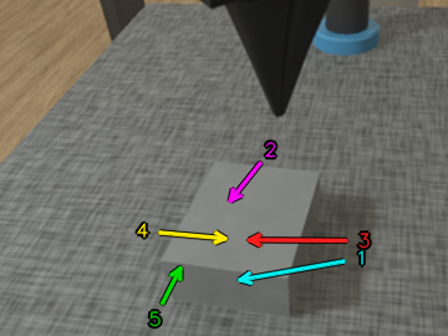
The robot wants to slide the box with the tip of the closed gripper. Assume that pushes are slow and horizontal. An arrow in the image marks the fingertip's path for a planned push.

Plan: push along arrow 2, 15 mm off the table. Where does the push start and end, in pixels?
From [260, 163] to [230, 200]

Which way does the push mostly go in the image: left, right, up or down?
down

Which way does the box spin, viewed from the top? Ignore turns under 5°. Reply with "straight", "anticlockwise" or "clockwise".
anticlockwise
